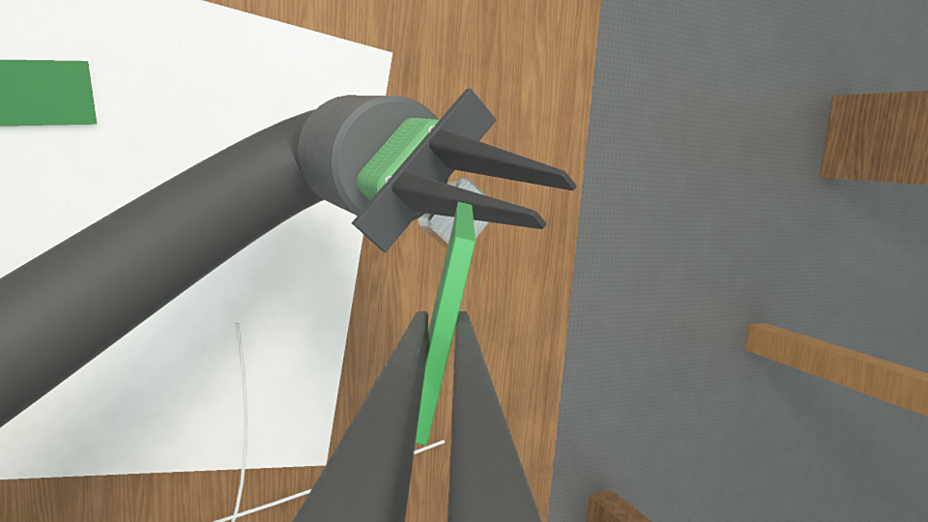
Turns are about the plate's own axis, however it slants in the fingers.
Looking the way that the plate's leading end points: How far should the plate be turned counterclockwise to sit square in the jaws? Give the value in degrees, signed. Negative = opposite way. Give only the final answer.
13
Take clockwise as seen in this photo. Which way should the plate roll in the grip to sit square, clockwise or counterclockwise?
Counterclockwise
